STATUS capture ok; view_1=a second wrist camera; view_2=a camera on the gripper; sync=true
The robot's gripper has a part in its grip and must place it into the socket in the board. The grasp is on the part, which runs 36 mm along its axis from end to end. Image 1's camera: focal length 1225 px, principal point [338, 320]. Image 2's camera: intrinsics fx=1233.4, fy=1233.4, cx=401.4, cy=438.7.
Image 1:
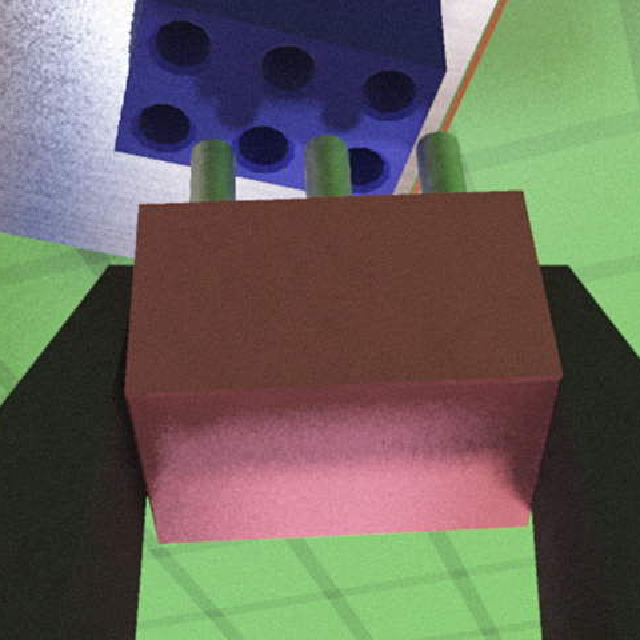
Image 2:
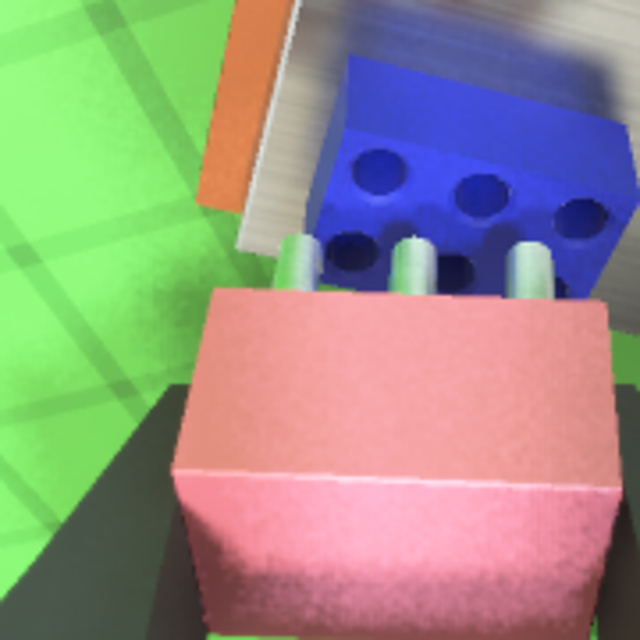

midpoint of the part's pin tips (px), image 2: [414, 297]
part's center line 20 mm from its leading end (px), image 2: [405, 434]
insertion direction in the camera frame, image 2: [0.00, -0.76, 0.65]
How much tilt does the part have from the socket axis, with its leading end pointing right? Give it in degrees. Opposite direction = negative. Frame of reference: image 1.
-3
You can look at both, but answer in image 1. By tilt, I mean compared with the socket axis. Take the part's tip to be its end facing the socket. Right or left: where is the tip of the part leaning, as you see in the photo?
left
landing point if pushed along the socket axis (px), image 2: [413, 228]
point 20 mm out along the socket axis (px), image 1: [268, 235]
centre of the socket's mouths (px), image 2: [465, 240]
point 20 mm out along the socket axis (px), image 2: [471, 364]
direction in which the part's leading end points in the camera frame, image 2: [0.05, -0.75, 0.66]
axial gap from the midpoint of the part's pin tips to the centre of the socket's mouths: 12 mm
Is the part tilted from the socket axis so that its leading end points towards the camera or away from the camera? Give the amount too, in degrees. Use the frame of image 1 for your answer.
1° towards
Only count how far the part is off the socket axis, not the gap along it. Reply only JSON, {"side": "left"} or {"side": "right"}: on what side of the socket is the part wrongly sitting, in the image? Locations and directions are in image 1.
{"side": "right"}
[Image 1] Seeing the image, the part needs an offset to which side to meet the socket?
The left
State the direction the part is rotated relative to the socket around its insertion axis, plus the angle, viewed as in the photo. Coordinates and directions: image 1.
counterclockwise, 16°
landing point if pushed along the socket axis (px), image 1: [326, 123]
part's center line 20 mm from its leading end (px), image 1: [335, 331]
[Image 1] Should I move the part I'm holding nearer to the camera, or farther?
I should move it nearer.
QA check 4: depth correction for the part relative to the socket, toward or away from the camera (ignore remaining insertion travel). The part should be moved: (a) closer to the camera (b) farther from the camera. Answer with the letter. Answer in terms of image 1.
a
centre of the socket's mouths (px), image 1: [275, 112]
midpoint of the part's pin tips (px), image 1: [326, 192]
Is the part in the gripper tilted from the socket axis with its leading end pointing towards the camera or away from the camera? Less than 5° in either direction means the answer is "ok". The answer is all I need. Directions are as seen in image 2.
ok
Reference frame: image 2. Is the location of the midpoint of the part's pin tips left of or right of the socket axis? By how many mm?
6 mm left
